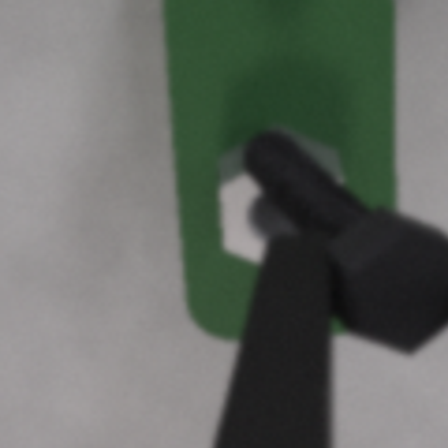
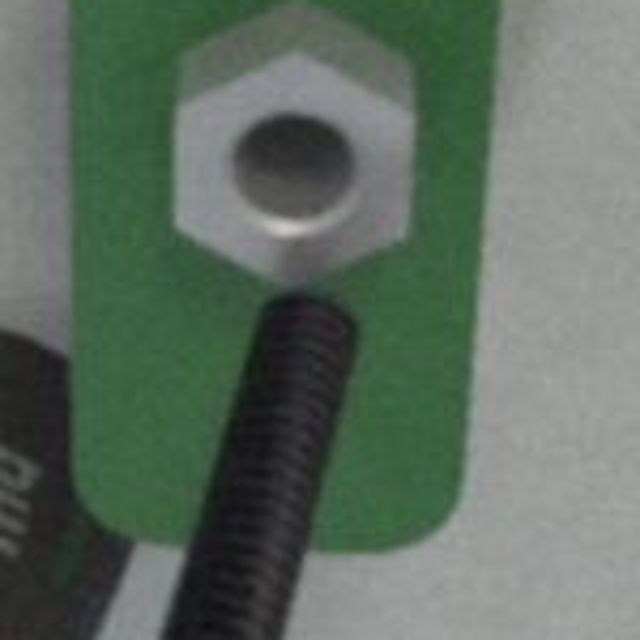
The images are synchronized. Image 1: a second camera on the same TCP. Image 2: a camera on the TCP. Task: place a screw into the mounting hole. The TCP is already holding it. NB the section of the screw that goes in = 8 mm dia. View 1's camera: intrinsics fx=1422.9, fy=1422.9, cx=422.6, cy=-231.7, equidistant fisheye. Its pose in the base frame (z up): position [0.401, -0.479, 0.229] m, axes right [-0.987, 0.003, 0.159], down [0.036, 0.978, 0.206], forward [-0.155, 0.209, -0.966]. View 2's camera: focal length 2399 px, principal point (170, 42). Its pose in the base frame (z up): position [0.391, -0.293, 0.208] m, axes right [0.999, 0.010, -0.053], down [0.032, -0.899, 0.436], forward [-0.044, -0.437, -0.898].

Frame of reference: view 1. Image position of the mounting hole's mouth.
(283, 215)
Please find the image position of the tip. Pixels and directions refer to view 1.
(269, 157)
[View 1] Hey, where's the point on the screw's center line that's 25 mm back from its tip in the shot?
(319, 206)
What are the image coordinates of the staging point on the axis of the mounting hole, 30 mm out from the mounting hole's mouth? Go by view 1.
(301, 335)
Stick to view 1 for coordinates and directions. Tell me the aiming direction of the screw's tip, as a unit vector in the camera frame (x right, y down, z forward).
[-0.34, 0.02, 0.94]
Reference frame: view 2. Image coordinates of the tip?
(310, 323)
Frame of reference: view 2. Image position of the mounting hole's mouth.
(293, 173)
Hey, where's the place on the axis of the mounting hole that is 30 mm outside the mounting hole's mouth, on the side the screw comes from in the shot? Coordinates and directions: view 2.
(289, 409)
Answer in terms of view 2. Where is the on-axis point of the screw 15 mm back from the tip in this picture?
(267, 474)
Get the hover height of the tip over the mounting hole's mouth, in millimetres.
2.9
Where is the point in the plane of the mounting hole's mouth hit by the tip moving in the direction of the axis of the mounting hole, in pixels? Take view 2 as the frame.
(310, 302)
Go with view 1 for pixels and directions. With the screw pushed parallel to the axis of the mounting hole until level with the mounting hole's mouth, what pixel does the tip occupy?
(268, 147)
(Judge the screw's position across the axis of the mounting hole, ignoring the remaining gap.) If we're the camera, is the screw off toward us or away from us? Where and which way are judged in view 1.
toward us
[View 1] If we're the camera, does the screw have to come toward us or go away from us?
away from us
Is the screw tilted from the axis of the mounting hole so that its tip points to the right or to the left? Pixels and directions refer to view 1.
left
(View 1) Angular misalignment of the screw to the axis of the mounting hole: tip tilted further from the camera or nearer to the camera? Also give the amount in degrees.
12° further
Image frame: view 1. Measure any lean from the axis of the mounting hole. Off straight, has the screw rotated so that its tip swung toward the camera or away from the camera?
Away from the camera
